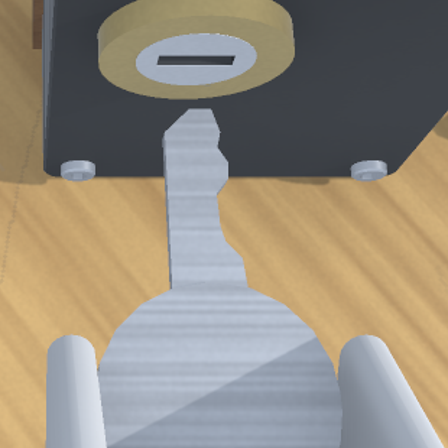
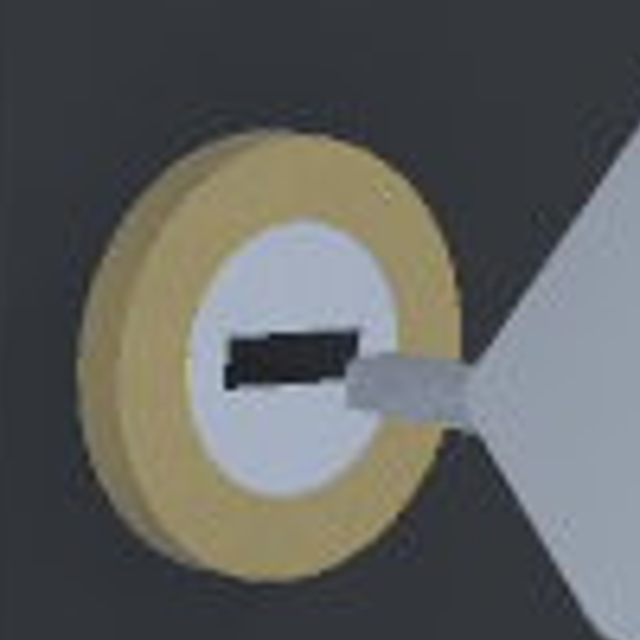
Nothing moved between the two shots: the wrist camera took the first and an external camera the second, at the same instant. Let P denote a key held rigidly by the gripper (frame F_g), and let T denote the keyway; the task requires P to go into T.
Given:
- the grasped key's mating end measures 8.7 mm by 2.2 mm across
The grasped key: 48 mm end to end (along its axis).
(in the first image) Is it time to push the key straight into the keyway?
Yes. It's lined up and straight, so push it straight in.
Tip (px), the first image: x=198, y=112
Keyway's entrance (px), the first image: x=195, y=60
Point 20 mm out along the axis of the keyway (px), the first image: x=205, y=215
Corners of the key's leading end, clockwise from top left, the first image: x=189, y=108, x=211, y=108, x=208, y=116, x=186, y=116
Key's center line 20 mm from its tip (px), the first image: x=208, y=273
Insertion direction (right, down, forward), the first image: [0.00, -0.93, 0.37]
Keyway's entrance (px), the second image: x=292, y=358
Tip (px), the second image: x=373, y=374
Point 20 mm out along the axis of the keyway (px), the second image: x=531, y=403
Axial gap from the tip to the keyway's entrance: 6.9 mm
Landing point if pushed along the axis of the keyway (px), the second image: x=292, y=359
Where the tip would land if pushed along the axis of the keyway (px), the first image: x=195, y=60
